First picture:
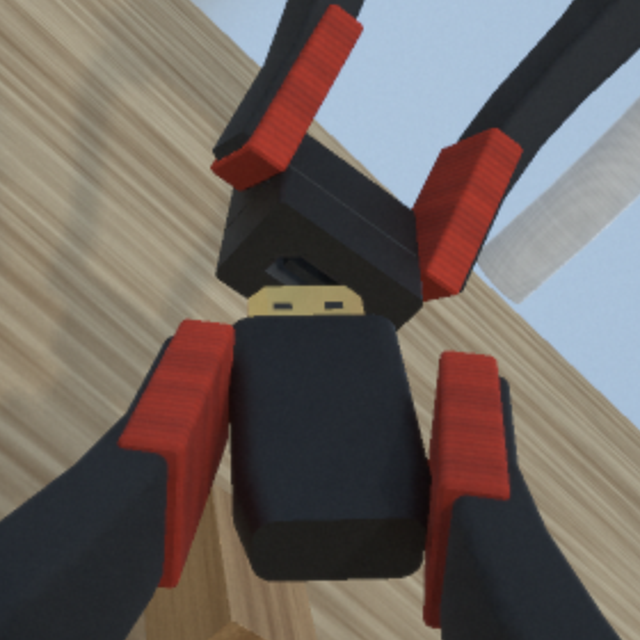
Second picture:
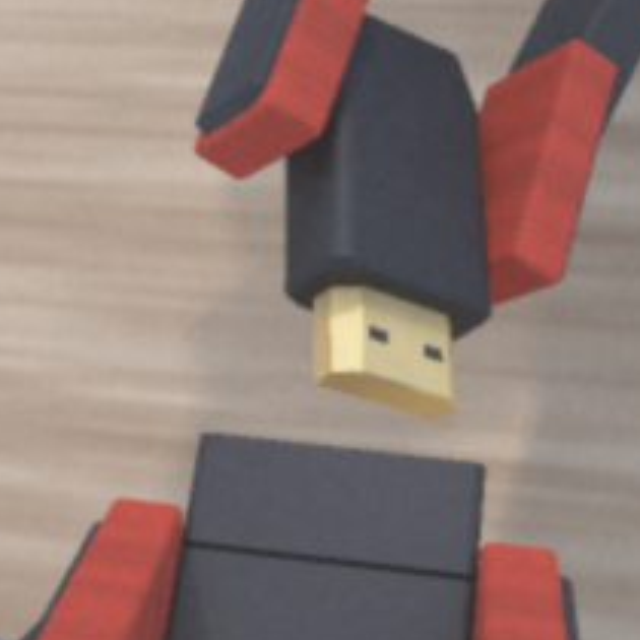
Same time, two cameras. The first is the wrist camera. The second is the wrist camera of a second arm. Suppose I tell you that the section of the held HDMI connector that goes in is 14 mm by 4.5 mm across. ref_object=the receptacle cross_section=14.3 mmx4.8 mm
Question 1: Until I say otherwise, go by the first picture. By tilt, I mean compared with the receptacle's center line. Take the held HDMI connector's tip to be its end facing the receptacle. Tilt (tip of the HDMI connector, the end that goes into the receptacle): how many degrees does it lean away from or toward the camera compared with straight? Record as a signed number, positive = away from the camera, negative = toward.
-2°
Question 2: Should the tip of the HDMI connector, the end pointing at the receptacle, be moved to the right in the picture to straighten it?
Yes
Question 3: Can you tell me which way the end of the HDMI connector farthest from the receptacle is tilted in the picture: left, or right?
Right
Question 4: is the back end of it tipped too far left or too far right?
right
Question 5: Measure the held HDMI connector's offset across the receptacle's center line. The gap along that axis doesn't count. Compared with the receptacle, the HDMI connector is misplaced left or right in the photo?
Left
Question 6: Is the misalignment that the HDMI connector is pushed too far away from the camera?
No
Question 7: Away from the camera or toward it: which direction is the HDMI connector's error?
Toward the camera.
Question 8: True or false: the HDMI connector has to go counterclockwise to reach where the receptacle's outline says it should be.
False.
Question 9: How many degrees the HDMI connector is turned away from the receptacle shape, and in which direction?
36° counterclockwise
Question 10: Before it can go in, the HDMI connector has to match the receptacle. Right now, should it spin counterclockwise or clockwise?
clockwise
